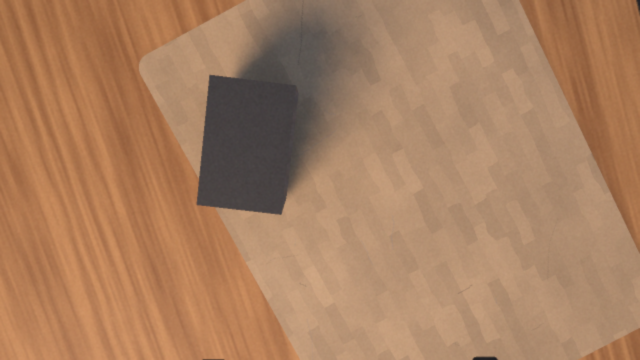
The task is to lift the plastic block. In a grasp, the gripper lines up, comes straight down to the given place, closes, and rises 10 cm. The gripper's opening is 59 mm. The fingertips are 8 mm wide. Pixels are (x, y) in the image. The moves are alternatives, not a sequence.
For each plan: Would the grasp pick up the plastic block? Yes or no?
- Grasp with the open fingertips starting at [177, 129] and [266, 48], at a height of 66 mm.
No
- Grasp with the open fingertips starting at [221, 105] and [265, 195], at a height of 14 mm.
No
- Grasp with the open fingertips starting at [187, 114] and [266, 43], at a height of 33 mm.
No
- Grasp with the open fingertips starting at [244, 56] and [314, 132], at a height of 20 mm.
No
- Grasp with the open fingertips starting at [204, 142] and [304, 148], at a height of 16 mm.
Yes
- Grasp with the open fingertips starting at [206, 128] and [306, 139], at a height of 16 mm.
Yes
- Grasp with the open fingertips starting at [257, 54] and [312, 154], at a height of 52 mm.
No
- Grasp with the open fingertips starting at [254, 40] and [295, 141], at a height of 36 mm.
No
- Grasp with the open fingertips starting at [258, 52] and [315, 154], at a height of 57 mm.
No
